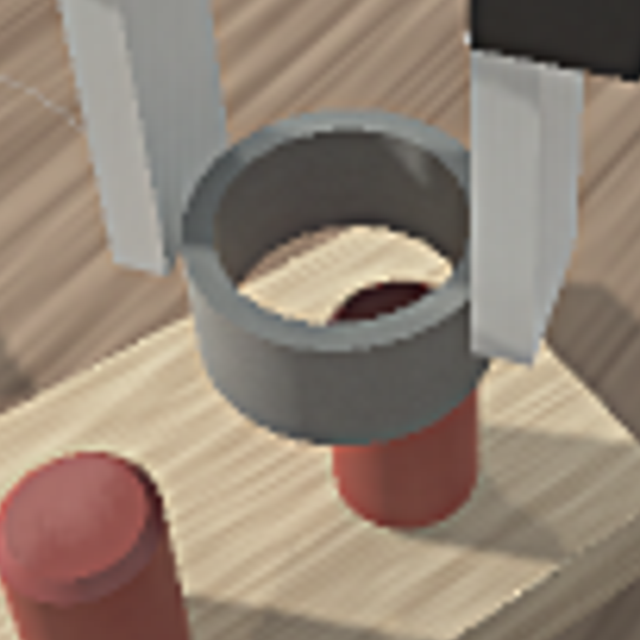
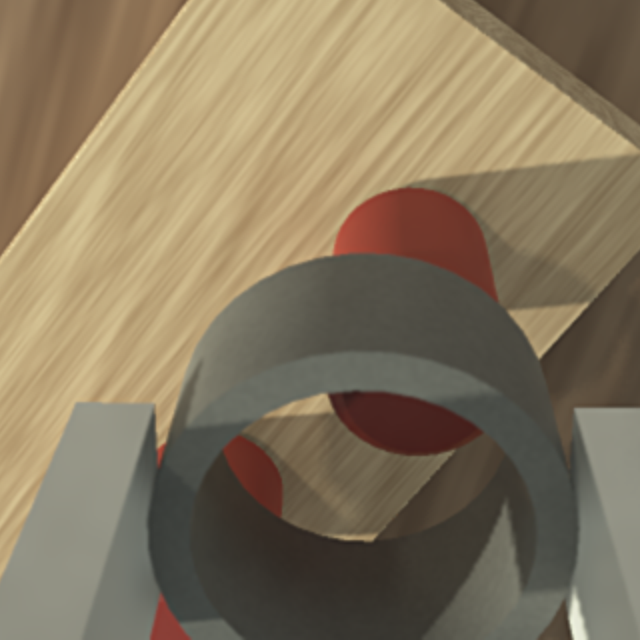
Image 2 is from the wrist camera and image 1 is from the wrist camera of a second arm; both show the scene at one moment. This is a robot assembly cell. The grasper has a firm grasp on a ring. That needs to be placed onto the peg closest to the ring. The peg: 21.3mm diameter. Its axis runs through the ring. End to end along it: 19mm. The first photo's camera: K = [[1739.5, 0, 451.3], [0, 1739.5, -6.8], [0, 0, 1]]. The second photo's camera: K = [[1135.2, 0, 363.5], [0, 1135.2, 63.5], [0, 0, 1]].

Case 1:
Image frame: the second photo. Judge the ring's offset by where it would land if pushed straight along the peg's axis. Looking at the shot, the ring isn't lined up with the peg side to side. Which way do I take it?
Right
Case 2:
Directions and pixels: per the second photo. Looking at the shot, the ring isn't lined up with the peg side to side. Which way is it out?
Left
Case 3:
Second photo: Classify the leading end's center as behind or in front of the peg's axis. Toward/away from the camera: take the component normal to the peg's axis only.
behind
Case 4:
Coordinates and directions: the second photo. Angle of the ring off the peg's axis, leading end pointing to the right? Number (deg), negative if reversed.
0
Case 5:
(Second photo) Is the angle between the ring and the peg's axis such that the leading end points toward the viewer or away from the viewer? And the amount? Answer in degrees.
0°
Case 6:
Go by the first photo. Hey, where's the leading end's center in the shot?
(350, 319)
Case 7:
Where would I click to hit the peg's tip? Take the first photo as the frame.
(399, 331)
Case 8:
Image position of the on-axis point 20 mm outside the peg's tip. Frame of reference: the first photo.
(394, 231)
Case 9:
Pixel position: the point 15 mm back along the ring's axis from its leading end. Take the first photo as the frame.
(344, 244)
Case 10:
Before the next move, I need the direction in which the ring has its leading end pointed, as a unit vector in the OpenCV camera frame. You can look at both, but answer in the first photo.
[0.01, 0.76, 0.65]
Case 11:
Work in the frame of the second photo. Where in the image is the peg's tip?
(419, 386)
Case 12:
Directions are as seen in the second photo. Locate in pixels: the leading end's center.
(364, 418)
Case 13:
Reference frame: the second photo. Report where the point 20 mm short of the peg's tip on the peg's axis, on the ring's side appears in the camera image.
(427, 506)
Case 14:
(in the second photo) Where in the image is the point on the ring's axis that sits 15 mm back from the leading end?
(363, 510)
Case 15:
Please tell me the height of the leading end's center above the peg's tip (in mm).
2.9 mm
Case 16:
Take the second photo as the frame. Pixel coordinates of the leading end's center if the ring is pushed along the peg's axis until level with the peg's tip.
(364, 402)
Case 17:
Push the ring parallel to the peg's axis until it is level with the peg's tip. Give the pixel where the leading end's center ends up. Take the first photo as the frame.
(351, 332)
